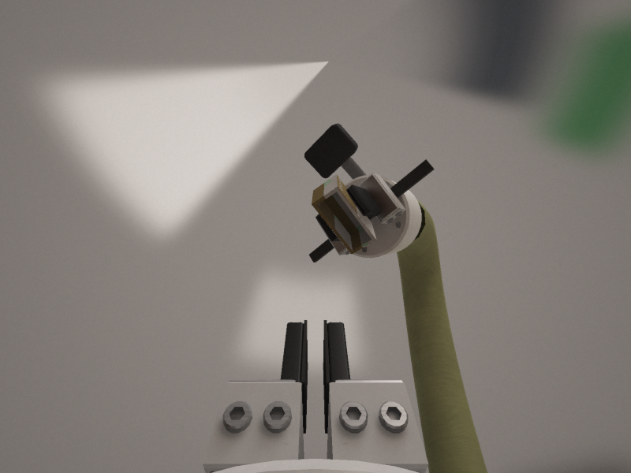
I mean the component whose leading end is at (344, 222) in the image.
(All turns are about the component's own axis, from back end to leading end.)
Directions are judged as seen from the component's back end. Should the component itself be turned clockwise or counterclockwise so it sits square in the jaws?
clockwise
